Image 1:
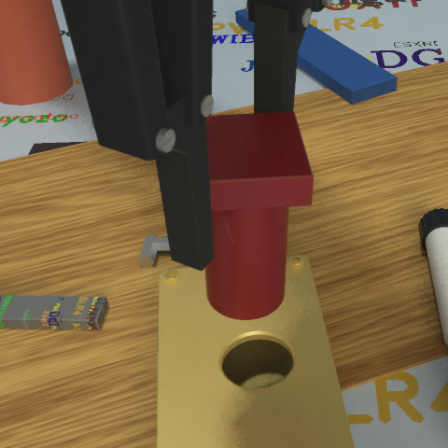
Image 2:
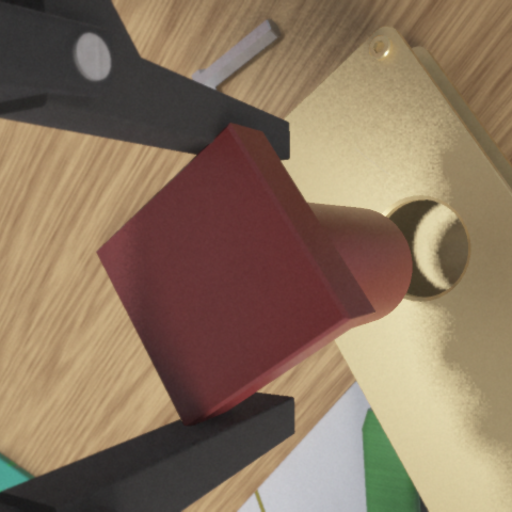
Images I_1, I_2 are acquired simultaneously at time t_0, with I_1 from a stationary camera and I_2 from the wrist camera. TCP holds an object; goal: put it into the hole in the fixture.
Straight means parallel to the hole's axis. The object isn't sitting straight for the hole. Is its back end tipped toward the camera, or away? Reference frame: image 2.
Toward
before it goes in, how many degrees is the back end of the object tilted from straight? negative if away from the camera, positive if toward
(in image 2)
+5°
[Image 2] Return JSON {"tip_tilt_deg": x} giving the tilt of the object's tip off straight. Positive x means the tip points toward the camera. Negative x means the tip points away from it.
{"tip_tilt_deg": -5}
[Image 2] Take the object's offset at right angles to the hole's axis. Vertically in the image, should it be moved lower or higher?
Higher
